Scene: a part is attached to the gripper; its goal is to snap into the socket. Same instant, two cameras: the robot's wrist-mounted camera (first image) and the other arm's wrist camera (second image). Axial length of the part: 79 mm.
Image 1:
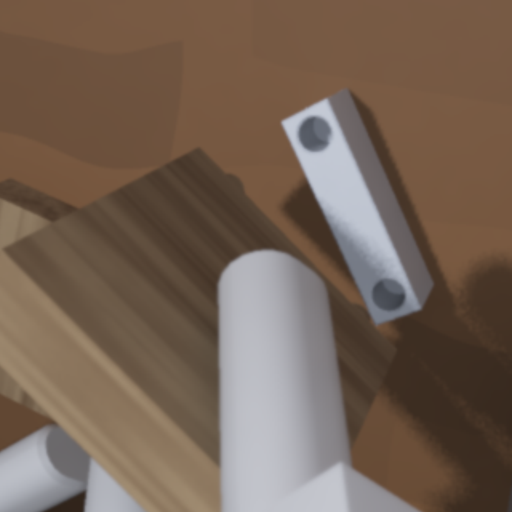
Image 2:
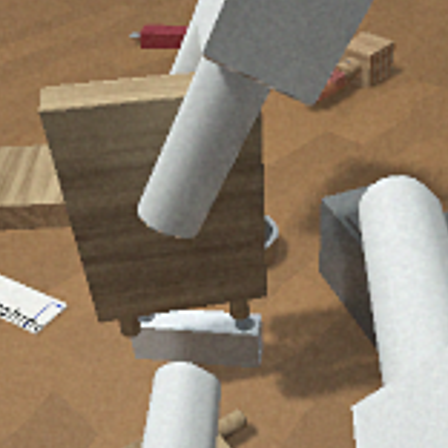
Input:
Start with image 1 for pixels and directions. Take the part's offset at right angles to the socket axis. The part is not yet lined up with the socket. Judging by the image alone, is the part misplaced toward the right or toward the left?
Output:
Toward the left

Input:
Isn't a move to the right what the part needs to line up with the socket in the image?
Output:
Yes

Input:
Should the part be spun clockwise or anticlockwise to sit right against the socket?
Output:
clockwise

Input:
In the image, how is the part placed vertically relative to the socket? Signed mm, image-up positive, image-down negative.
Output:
-6 mm

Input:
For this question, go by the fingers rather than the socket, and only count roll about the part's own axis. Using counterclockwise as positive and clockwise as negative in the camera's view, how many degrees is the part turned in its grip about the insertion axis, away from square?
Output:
+4°
